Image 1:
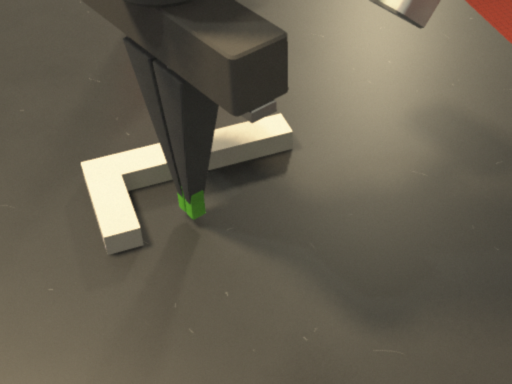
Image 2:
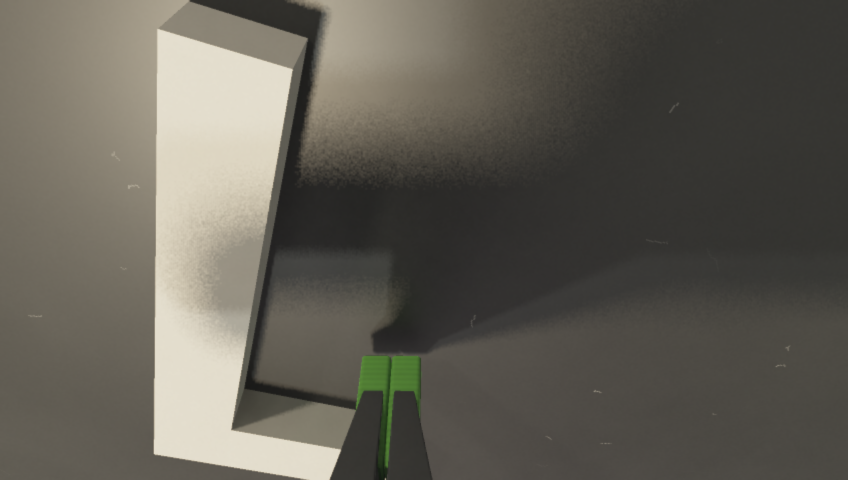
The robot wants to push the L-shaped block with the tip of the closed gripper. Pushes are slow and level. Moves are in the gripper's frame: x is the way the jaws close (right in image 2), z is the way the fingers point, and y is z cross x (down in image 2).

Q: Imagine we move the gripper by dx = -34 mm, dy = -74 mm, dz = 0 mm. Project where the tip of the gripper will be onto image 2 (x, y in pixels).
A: [162, 77]

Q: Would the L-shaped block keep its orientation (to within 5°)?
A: No

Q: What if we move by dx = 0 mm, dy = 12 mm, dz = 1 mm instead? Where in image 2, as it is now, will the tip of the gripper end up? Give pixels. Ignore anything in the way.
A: [394, 389]

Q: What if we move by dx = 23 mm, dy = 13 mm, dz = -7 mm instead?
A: [485, 421]
